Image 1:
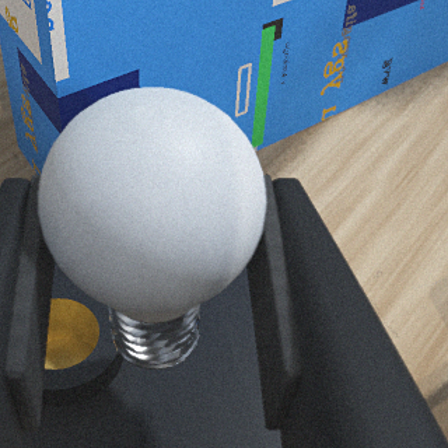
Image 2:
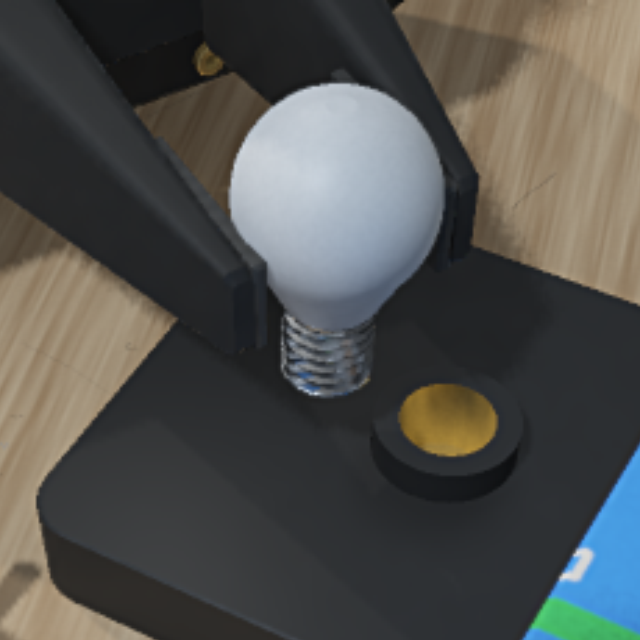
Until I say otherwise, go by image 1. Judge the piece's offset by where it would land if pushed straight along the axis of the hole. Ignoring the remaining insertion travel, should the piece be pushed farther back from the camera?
Yes.
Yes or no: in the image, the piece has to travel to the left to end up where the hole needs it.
Yes
